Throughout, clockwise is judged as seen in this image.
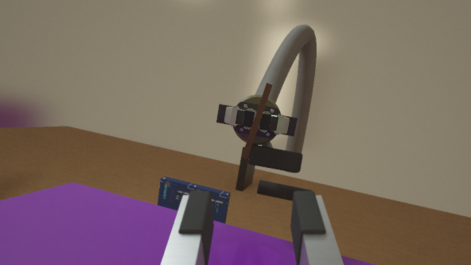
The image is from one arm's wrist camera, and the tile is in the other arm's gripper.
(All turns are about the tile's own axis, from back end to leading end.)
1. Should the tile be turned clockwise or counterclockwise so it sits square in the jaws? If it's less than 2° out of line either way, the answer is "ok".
counterclockwise
